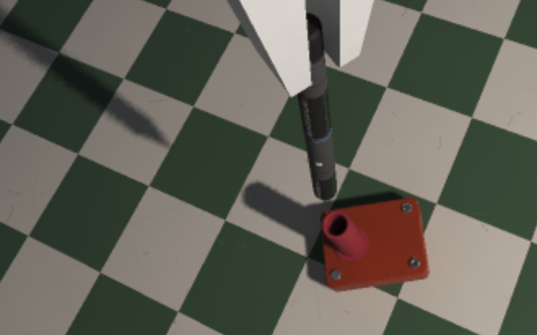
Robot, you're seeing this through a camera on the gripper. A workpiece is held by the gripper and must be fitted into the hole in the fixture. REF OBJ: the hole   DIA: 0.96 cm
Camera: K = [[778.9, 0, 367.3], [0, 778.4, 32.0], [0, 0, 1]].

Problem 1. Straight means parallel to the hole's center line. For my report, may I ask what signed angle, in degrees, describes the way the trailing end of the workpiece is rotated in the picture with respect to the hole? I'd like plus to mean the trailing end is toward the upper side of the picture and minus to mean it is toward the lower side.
+4°
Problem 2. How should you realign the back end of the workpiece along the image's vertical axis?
Tilt it down
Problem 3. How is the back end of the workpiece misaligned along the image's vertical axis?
Tilted up
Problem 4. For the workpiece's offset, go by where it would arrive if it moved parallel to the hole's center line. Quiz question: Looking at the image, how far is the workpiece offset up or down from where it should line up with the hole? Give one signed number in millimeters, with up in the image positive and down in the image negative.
-1.7 mm
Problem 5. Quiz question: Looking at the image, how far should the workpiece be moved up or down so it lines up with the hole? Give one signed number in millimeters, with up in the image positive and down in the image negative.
+1.7 mm
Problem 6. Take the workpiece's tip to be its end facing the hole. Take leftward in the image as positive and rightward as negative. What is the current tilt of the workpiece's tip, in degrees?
9°
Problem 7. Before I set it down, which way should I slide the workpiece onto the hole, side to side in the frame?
Left
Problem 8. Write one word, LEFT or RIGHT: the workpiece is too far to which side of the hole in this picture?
RIGHT
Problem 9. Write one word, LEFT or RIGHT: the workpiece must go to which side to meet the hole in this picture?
LEFT
